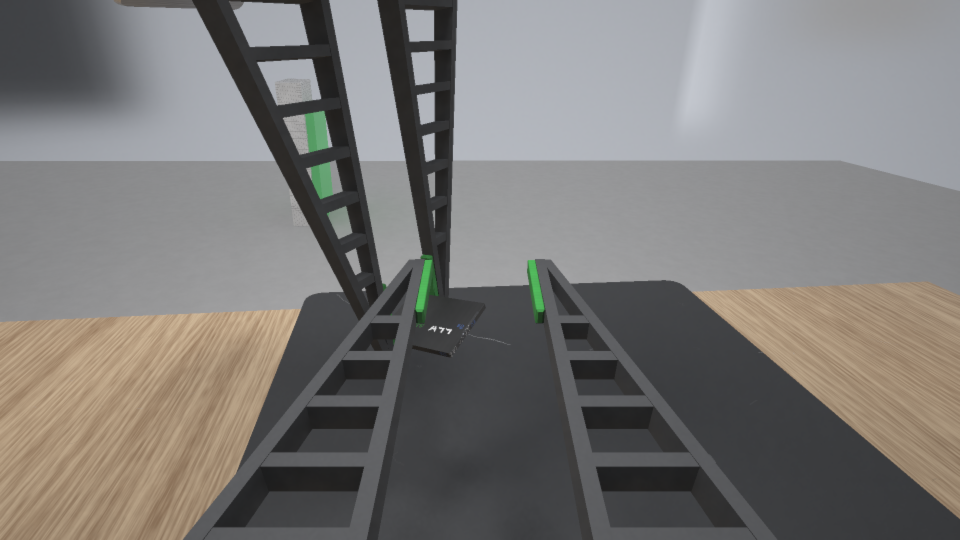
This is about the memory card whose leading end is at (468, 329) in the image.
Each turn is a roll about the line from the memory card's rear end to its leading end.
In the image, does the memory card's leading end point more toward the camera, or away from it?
Toward

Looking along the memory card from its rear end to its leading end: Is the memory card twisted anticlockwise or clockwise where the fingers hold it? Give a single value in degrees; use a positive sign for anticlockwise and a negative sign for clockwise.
-15

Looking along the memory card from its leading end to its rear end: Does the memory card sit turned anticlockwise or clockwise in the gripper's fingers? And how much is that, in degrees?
Anticlockwise, 15 deg

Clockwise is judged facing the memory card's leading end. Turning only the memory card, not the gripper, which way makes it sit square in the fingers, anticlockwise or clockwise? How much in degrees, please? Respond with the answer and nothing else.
Clockwise, 15 deg
